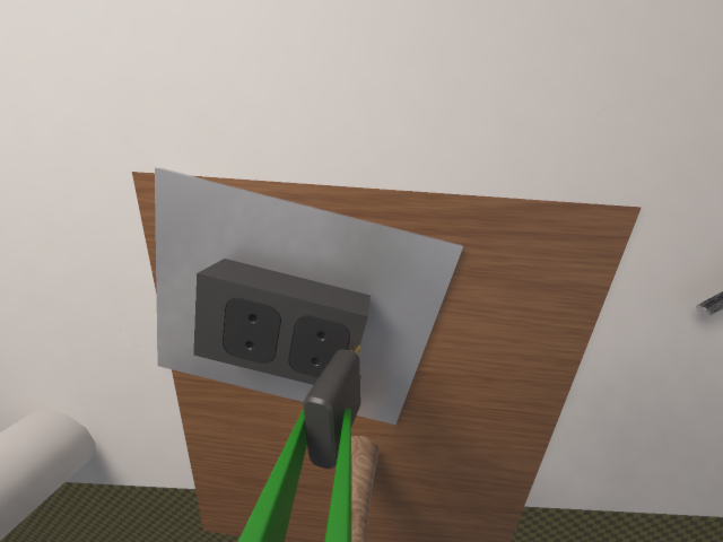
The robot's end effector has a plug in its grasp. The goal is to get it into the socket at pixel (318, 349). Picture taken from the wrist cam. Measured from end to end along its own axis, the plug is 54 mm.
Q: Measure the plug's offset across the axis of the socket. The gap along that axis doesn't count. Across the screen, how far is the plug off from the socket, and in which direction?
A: 25 mm to the right
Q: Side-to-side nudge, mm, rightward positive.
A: -25 mm
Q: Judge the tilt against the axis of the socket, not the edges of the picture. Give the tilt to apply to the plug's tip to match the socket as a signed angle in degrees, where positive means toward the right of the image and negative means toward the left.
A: -13°
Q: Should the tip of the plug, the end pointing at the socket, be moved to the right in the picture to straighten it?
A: No
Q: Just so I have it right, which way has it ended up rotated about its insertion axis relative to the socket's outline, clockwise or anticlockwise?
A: Anticlockwise
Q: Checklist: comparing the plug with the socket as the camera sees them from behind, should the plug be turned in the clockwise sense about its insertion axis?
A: Yes
